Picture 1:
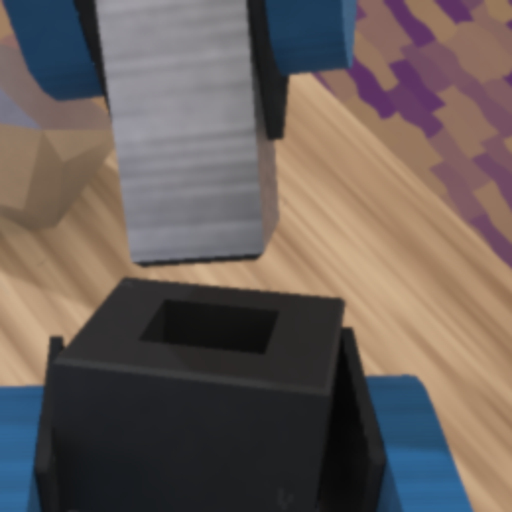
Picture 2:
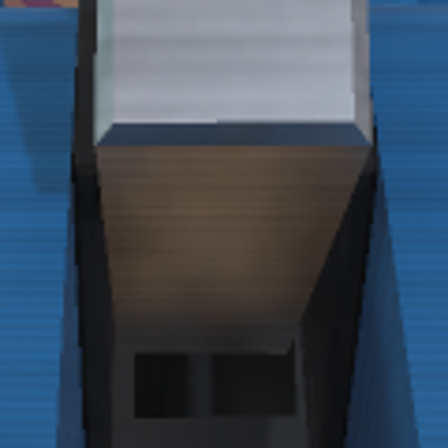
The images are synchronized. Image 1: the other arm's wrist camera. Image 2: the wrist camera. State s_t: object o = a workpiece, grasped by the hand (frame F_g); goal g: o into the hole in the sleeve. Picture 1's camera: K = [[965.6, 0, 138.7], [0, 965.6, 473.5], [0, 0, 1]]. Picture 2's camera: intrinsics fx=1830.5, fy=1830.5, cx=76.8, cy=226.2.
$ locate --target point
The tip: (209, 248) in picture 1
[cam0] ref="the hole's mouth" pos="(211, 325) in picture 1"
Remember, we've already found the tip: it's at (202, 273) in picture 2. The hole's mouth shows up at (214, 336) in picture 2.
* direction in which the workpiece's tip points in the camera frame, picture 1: [0.13, 0.88, 0.45]
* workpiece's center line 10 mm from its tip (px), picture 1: (195, 113)
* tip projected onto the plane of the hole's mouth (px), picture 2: (216, 298)

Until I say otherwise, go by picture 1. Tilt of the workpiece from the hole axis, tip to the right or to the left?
right

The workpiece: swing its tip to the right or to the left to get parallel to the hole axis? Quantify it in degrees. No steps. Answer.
9° left
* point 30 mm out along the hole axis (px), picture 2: (135, 218)

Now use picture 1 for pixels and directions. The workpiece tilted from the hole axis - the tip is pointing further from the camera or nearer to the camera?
nearer

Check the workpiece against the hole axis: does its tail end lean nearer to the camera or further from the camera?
further

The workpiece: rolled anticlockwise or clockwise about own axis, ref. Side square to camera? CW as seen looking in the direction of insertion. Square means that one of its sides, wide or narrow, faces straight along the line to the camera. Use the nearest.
clockwise
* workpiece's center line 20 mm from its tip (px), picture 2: (212, 187)
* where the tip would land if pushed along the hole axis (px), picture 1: (204, 335)

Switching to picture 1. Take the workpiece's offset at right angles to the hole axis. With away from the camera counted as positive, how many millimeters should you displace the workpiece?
2 mm

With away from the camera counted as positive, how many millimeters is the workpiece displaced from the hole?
-2 mm
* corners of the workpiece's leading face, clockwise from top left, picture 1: (167, 237), (270, 230), (256, 260), (142, 267)
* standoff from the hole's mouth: 7 mm
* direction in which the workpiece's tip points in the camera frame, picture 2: [0.04, 0.24, 0.97]
